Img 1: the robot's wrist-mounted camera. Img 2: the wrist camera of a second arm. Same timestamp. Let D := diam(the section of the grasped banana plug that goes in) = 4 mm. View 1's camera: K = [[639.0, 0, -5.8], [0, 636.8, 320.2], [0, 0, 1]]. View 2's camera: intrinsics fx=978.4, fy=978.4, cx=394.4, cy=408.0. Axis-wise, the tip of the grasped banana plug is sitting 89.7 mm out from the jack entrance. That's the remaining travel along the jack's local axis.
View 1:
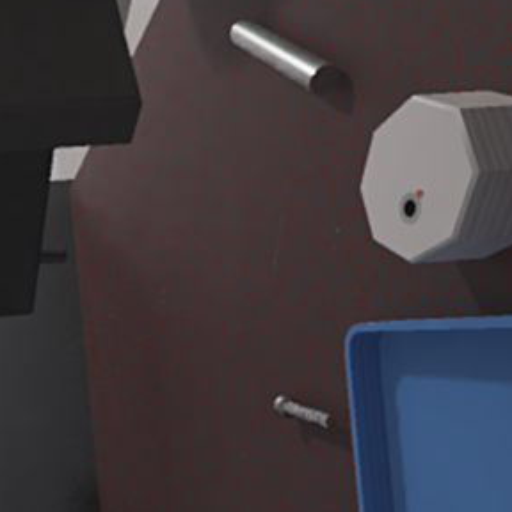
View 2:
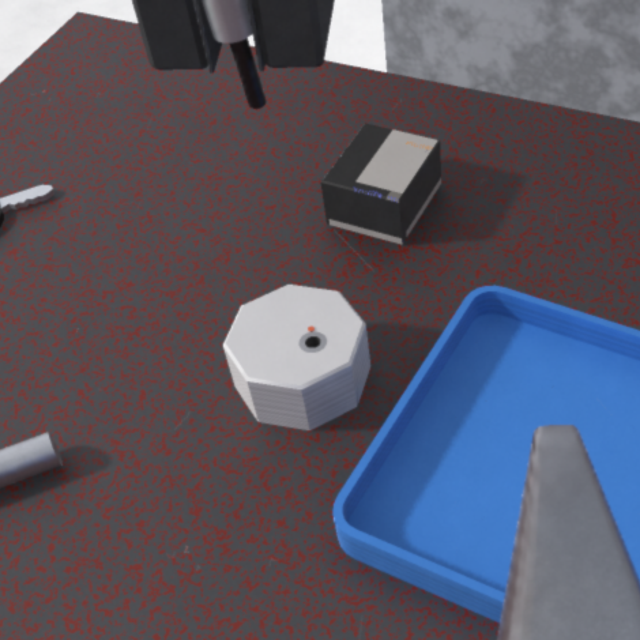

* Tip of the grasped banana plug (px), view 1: (66, 255)
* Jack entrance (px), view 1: (409, 208)
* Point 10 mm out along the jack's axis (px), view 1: (372, 210)
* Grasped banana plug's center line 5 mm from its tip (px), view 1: (47, 255)
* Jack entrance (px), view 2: (312, 342)
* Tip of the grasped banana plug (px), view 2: (258, 105)
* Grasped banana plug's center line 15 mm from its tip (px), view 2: (239, 43)
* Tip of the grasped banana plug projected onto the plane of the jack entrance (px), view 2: (310, 370)
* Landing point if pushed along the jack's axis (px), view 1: (387, 232)

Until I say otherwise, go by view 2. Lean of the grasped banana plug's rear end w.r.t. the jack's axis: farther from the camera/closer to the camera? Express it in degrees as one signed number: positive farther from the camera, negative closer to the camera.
1.3

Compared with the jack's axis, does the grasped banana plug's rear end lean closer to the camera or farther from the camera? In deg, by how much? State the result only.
1.3 deg farther

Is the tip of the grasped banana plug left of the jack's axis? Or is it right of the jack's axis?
Left

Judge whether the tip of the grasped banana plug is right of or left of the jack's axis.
Left

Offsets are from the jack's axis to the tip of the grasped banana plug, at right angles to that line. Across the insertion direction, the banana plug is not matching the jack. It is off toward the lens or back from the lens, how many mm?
Toward the lens, 11 mm.

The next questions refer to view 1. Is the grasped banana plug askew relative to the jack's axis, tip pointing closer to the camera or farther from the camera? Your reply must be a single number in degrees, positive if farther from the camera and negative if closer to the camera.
-2.9
